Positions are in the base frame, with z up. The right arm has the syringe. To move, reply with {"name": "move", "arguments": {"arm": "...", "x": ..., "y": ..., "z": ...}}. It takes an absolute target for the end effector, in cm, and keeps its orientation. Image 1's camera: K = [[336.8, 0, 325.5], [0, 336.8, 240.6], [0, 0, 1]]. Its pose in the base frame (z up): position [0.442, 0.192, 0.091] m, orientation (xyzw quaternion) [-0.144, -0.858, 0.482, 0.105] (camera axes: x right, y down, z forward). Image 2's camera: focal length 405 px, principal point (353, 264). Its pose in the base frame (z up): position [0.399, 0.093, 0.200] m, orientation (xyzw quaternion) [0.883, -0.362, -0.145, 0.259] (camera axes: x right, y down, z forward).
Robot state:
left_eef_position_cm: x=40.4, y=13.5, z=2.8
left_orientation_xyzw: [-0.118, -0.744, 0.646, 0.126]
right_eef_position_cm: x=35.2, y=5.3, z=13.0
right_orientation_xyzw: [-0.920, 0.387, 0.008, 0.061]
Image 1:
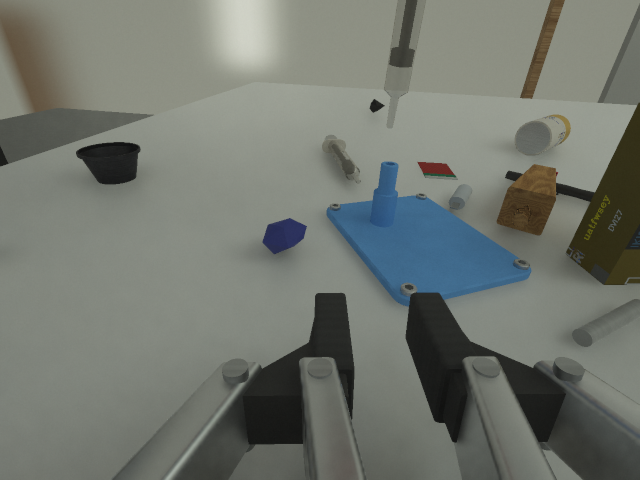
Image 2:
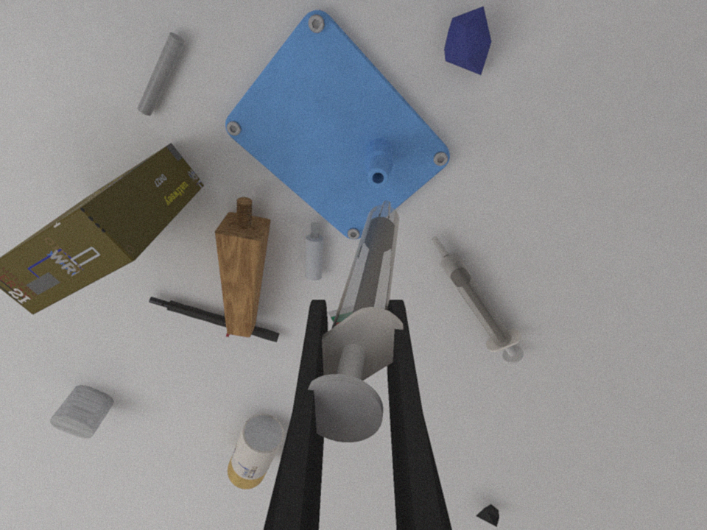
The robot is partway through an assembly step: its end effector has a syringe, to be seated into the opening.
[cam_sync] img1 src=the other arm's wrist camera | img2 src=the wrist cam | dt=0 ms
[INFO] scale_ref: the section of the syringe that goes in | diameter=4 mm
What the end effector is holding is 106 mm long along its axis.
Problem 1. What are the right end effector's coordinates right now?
x=35.2, y=5.3, z=13.0

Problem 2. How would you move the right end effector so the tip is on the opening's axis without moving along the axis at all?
{"name": "move", "arguments": {"arm": "right", "x": 35.2, "y": 5.8, "z": 13.0}}

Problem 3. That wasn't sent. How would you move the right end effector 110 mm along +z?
{"name": "move", "arguments": {"arm": "right", "x": 35.2, "y": 5.3, "z": 24.0}}

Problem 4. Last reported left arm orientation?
[-0.118, -0.744, 0.646, 0.126]
